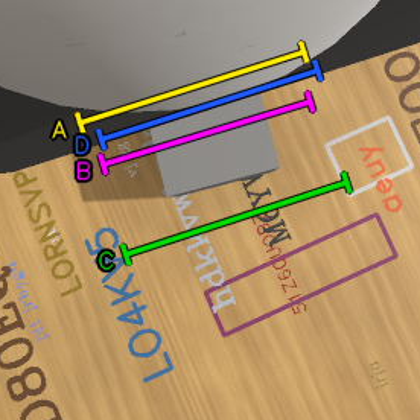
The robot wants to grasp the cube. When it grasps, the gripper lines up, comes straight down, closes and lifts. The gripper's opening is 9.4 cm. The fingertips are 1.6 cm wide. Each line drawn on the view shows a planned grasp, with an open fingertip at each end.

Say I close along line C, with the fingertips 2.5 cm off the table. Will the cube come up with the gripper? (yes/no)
no
